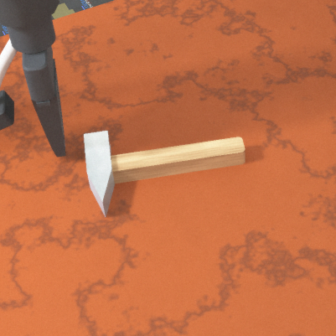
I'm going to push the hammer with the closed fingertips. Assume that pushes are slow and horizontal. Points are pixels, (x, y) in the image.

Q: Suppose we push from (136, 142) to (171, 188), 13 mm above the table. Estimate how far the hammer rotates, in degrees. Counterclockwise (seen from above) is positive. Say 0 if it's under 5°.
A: -43
